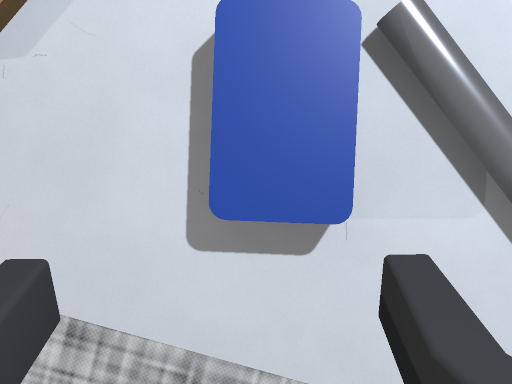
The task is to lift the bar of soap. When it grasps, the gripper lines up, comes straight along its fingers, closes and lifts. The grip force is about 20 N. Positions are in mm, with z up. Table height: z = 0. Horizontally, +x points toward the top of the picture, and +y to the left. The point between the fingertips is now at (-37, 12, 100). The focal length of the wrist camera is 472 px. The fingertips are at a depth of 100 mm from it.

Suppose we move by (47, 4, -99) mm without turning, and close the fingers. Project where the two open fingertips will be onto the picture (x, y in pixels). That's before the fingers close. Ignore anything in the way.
(147, 120) and (313, 117)

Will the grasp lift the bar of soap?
No

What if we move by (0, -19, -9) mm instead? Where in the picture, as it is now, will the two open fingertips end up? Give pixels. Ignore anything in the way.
(152, 282) and (452, 278)

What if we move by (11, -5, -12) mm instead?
(98, 233) and (390, 229)

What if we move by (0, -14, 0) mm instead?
(118, 292) and (445, 288)
